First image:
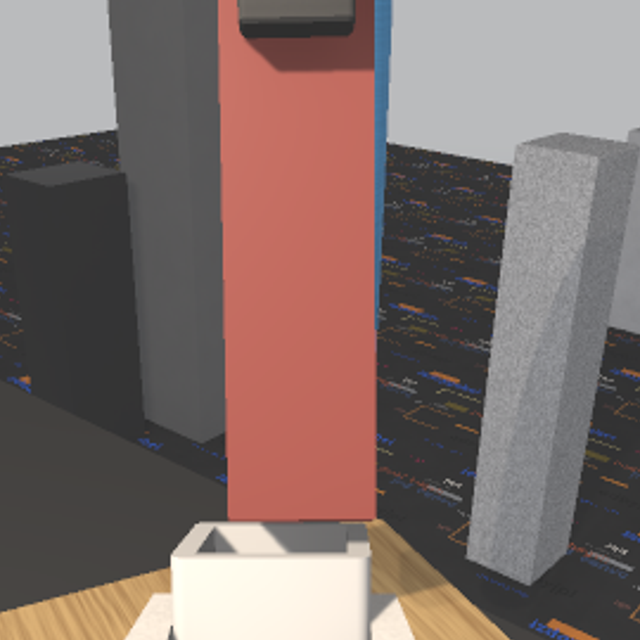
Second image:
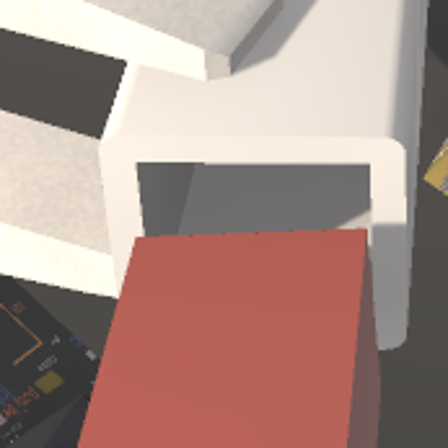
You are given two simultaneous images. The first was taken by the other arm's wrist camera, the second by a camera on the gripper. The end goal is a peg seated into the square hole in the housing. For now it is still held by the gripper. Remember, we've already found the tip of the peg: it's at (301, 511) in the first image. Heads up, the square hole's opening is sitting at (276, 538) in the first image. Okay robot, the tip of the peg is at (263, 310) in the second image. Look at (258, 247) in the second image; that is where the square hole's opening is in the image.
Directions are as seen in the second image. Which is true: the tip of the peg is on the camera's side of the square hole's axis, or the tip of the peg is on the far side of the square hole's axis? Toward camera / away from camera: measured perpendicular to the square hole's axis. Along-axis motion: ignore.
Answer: Far side

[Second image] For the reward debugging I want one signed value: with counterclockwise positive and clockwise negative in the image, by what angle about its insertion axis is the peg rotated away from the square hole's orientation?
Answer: 3°
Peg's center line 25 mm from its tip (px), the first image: (299, 346)
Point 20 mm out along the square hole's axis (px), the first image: (275, 407)
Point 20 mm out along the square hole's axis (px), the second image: (223, 437)
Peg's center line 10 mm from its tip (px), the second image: (247, 404)
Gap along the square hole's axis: 4.1 mm
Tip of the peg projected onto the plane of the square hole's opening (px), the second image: (269, 275)
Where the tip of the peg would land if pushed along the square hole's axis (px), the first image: (301, 537)

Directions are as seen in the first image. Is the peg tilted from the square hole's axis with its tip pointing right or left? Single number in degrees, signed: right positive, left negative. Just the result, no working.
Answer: 0
